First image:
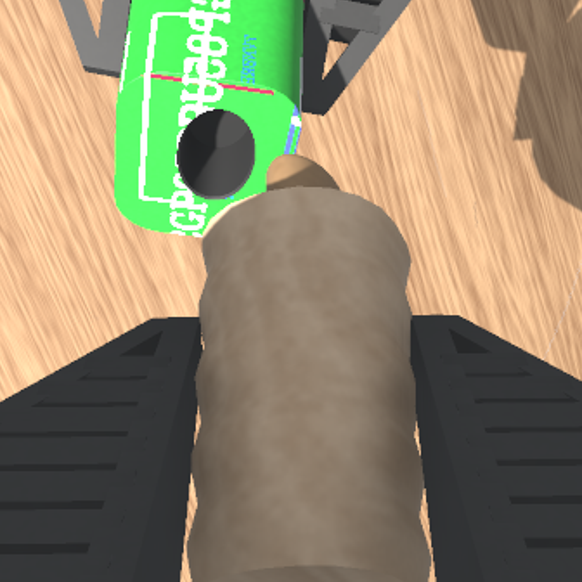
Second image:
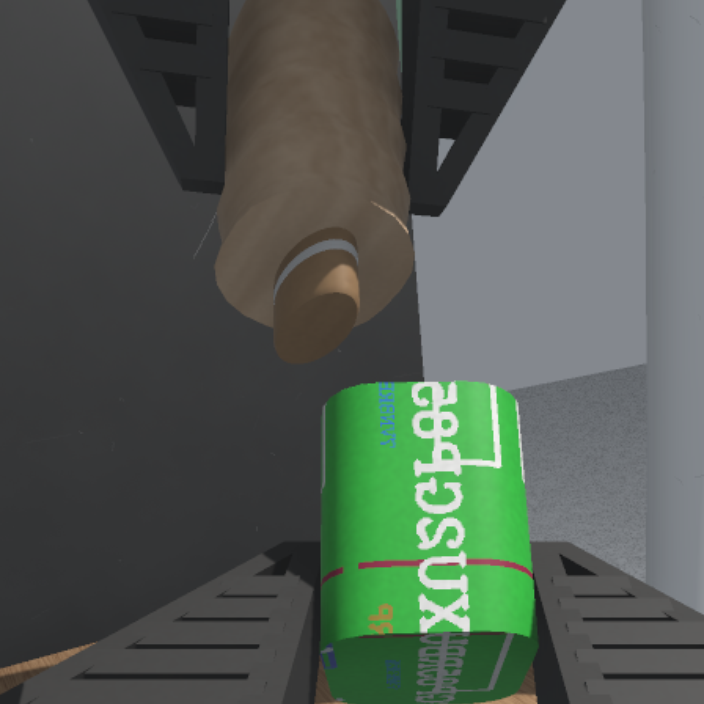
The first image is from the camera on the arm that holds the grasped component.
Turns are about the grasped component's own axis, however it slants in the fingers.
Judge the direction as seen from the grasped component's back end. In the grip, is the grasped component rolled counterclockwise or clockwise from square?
counterclockwise
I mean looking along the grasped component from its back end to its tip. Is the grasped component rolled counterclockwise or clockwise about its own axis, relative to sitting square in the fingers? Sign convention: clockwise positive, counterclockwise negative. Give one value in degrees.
-22
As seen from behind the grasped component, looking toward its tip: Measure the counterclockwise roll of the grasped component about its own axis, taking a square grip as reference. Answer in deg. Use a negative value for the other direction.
22
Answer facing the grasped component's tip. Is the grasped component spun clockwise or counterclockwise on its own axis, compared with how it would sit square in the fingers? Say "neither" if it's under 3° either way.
clockwise
